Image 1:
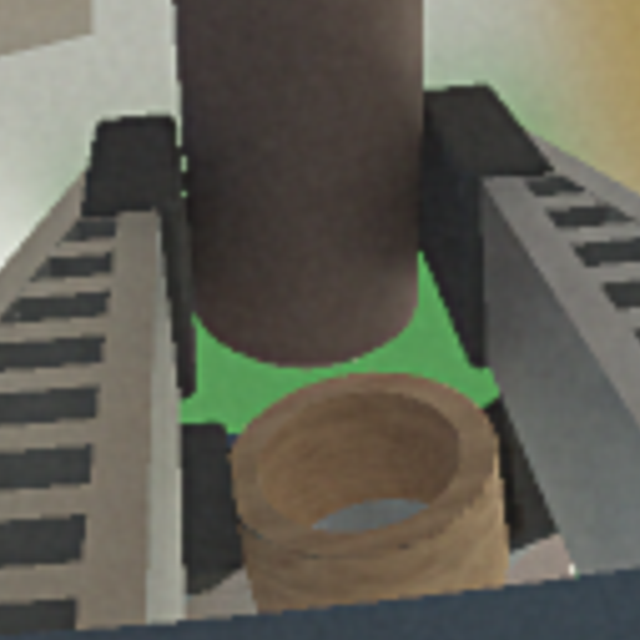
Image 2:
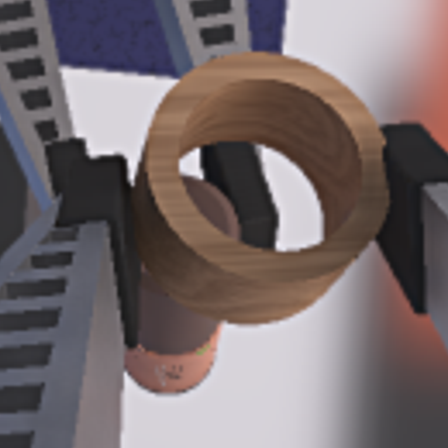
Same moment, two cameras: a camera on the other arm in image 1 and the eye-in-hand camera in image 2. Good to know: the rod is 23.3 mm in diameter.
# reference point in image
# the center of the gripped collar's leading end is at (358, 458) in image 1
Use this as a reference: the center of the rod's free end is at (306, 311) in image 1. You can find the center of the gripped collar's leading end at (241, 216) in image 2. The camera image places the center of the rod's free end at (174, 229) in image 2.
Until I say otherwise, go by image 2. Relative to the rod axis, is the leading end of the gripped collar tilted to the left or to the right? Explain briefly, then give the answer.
Leading end at (241, 216)
10 mm back along its center line: (256, 190)
If it were straight, that would be at (246, 192)
The difference has a component of 9.1 px to the right
At about 7.17 px/mm, that's 9.1 / 7.17 = 1.3 mm
Its tail end leans asin(1.3 / 10) = 7° that way, so its leading end points to the left
Final answer: Left
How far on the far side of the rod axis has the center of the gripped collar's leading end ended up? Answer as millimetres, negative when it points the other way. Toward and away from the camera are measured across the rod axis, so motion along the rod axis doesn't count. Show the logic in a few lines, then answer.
Image 2: leading end at (241, 216), rod at (174, 229)
Image 1: leading end at (358, 458), rod at (306, 311)
Let g be the gap along the axis, d the offset away from image 2's camera, and s the offset to the right in image 2
s ≈ 10.3 mm
In image 2 it looks 2.5 mm out along the axis: 0.34 g + 0.94 d - 0.08 s = 2.5
In image 1 it looks 18.1 mm out along the axis: 0.8 g + 0.53 d - 0.26 s = 18.1
Solving: g = 31.1 mm, d = -7.7 mm
Final answer: -7.7
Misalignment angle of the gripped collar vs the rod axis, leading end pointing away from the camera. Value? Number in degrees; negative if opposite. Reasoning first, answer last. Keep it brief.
If it were straight, the gripped collar would be seen about 21° from end-on
It's seen about 25° from end-on
Its tail end leans 25 - 21 = 4° further from the camera, so its leading end points nearer to the camera
Final answer: -4
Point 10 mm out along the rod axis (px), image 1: (307, 385)
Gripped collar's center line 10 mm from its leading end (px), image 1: (369, 516)
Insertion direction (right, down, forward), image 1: [-0.02, -0.86, -0.51]
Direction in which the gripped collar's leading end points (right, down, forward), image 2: [-0.22, 0.44, 0.87]
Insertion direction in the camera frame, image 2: [-0.09, 0.41, 0.91]
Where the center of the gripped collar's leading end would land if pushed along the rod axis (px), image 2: (227, 277)
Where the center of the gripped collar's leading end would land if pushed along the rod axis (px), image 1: (358, 249)
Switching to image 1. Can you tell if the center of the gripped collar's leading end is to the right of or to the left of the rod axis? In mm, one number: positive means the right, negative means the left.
5.7
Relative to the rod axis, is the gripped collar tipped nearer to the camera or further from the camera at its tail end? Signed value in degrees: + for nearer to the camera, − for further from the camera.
-1
